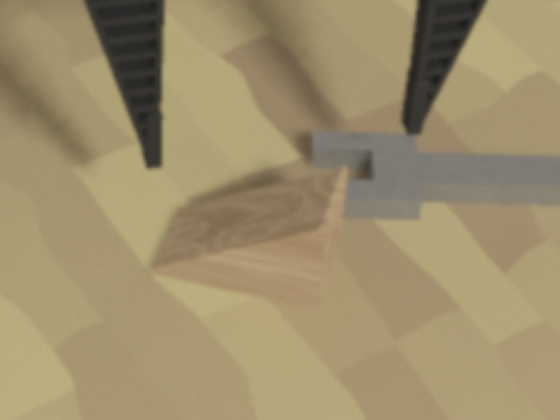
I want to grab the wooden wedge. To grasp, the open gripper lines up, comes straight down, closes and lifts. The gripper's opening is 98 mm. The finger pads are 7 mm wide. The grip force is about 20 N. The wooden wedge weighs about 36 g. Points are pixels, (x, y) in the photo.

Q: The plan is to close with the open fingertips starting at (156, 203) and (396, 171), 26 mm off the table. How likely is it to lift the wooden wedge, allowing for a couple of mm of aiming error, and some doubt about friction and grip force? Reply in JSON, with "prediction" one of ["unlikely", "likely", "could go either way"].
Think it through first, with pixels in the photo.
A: Way in: clear.
The fingers overlap it by 6 mm from their tips.
They meet a corner or a slope.
That's too steep for friction to hold.
Answer: {"prediction": "unlikely"}
